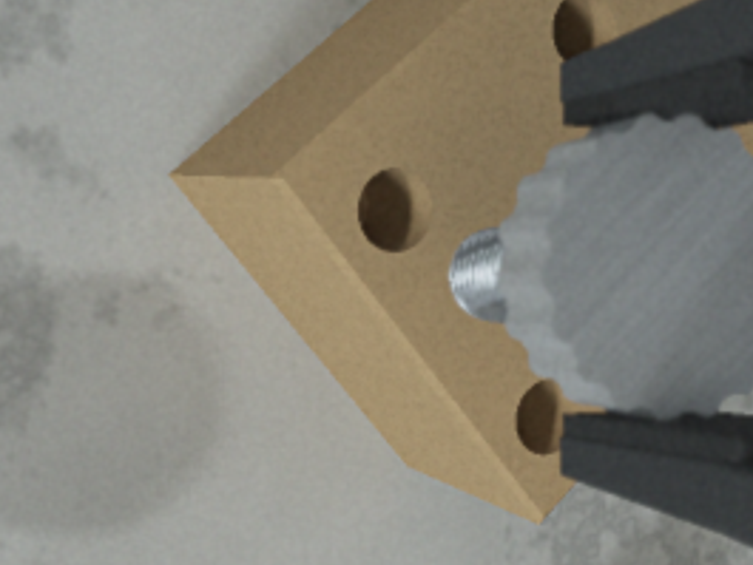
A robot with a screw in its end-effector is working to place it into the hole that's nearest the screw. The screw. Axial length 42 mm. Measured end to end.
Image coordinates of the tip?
(491, 275)
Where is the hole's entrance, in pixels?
(395, 210)
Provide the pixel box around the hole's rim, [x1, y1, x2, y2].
[357, 167, 432, 252]
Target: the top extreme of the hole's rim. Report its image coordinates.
(400, 168)
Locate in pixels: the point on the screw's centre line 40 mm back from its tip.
(665, 267)
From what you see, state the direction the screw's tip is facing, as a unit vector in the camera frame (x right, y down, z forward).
[-0.38, -0.01, 0.92]
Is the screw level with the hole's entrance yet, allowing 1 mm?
no
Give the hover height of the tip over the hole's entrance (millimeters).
40.3 mm
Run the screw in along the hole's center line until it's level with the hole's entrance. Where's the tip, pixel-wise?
(349, 254)
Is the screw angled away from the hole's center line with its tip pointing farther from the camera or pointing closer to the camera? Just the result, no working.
farther
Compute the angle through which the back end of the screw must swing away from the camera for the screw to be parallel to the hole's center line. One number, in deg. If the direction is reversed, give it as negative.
9
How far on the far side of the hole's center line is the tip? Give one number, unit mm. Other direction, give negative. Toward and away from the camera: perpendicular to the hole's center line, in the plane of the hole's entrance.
-7.1
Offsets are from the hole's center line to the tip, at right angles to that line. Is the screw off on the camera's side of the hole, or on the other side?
the camera's side
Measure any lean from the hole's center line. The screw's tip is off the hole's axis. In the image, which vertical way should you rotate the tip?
Up
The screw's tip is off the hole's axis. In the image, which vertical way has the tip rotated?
Down
